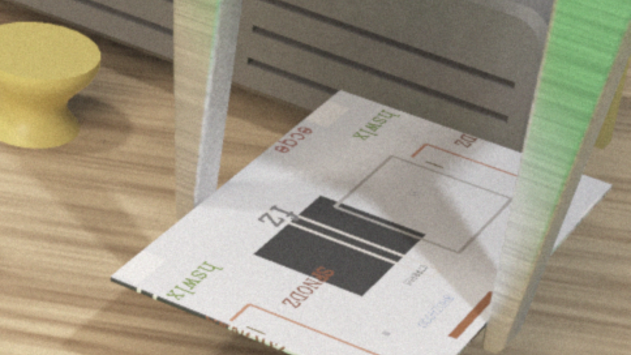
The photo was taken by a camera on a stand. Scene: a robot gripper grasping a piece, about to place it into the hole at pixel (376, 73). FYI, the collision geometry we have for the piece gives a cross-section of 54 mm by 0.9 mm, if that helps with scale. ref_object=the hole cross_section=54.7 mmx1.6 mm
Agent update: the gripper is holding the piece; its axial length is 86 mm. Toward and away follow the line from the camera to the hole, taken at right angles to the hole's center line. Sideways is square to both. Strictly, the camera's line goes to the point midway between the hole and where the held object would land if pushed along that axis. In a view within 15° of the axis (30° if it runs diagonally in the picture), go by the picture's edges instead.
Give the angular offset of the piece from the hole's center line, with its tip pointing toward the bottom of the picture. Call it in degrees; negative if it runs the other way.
-1

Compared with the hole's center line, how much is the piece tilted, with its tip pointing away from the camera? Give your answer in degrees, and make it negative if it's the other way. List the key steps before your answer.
If it were straight, the piece would be seen about 33° from end-on
It's seen about 32° from end-on
Its back end leans 33 - 32 = 1° nearer to the camera, so its tip points further from the camera
=> 1

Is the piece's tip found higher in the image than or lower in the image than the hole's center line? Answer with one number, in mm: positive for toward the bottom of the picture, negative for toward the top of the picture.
20.7

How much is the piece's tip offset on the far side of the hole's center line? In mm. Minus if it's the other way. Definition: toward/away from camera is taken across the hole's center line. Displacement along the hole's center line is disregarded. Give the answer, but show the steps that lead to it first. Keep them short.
Tip at (472, 138), hole at (376, 73)
Gap along the axis ≈ 11.2 mm
Pushed straight in, it lands at (498, 116)
Its miss has a component of 66.3 px nearer to the camera
Scale that way ≈ 4.49 px/mm
Offset = 66.3 / 4.49 = 14.8 mm
=> -14.8

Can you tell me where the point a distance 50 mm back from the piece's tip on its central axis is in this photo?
(355, 247)

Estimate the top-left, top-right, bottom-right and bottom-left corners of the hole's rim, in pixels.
(256, 26), (504, 114), (503, 122), (255, 33)

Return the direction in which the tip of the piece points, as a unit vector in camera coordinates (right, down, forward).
[0.54, -0.38, 0.75]

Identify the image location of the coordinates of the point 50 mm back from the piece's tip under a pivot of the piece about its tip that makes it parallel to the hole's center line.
(348, 244)
